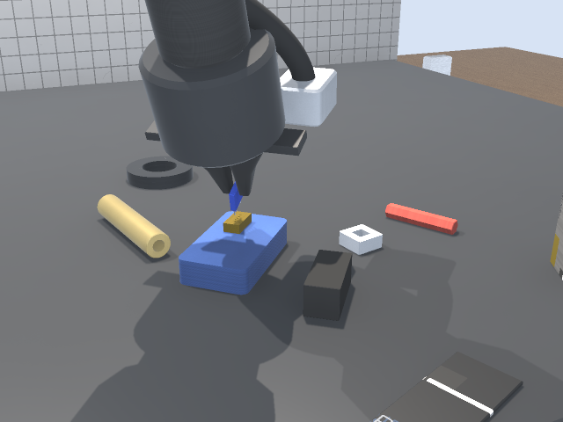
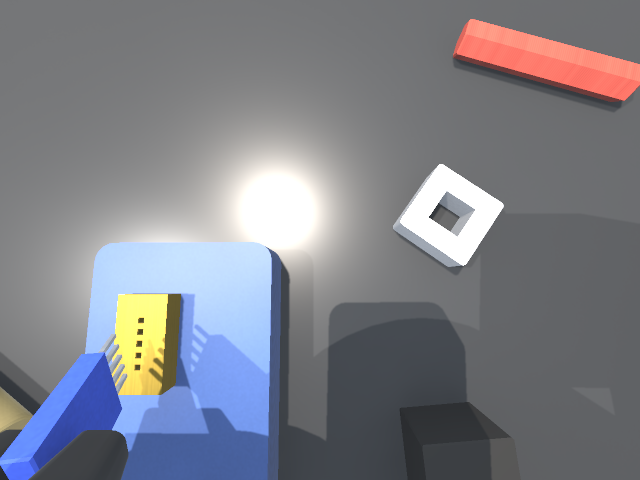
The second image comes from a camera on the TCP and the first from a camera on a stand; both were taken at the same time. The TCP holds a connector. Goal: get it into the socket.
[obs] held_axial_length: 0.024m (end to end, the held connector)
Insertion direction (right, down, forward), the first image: [0.00, 0.92, 0.39]
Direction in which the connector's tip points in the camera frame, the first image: [0.00, 0.57, 0.82]
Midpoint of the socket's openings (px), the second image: (139, 343)
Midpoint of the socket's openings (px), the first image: (237, 217)
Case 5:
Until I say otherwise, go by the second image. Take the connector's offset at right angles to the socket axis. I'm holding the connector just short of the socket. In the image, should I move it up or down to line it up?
up
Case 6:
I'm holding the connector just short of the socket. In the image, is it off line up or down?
down
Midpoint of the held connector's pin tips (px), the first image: (237, 208)
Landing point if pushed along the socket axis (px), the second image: (141, 347)
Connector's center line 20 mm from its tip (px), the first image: (235, 190)
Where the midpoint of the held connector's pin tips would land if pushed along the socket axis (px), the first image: (237, 218)
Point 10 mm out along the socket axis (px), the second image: (106, 354)
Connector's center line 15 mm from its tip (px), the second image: (75, 428)
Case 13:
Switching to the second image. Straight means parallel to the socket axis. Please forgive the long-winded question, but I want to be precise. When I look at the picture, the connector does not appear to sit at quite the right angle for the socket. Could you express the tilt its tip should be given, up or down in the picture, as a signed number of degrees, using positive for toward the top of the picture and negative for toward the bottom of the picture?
-32°
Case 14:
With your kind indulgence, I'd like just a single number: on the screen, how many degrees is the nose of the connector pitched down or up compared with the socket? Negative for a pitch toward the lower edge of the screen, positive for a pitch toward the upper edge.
+32°
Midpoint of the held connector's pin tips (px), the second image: (119, 355)
